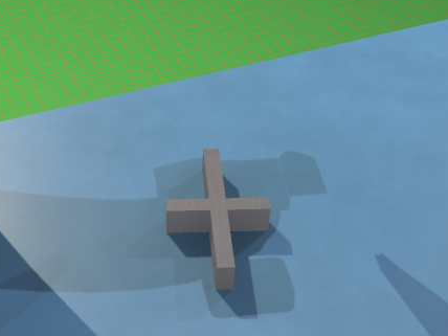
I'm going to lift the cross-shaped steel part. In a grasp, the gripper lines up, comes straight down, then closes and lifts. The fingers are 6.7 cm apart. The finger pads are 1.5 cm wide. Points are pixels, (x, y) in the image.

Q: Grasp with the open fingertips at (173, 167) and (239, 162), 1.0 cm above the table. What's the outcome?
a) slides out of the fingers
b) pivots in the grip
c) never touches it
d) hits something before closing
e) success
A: b
